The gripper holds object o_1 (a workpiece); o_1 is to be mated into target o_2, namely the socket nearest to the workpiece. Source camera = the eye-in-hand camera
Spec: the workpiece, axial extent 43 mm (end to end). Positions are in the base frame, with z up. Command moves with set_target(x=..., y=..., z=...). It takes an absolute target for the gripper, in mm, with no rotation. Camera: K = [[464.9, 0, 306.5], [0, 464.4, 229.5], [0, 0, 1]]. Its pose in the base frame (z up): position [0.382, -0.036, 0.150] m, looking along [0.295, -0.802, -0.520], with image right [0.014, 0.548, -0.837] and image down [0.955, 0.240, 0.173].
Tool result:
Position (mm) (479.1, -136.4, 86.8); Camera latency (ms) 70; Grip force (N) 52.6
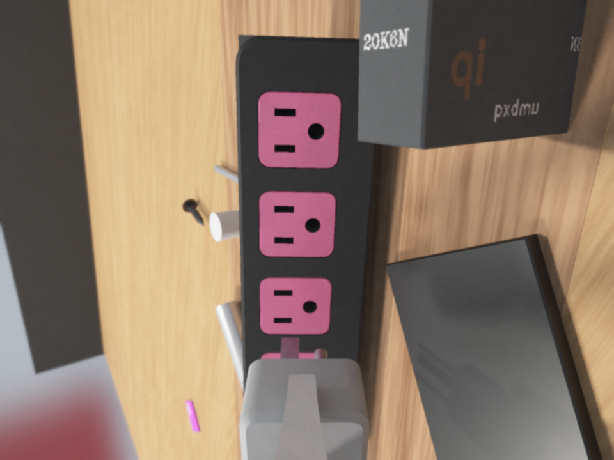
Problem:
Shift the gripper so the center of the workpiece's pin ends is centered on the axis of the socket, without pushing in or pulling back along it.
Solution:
set_target(x=473.0, y=-137.5, z=89.5)
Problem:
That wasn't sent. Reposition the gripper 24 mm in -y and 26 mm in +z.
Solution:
set_target(x=479.1, y=-160.4, z=112.8)
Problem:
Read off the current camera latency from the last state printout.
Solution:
70 ms
